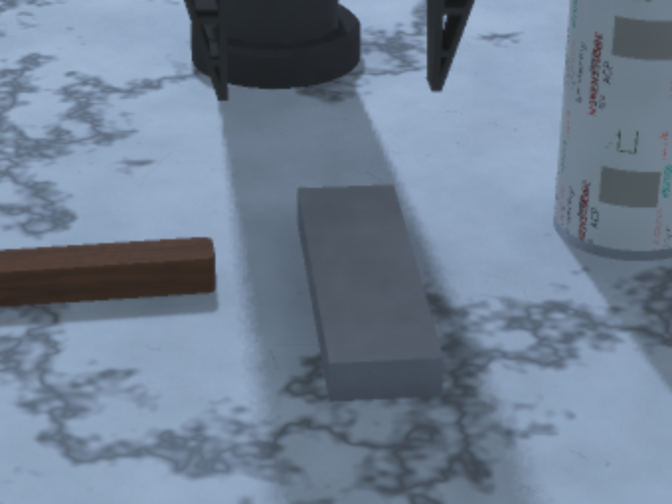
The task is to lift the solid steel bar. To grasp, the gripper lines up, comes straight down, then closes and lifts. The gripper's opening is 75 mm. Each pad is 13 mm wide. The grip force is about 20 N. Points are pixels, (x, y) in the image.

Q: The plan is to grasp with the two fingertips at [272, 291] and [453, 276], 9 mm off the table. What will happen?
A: It's held firmly, and lifts cleanly.
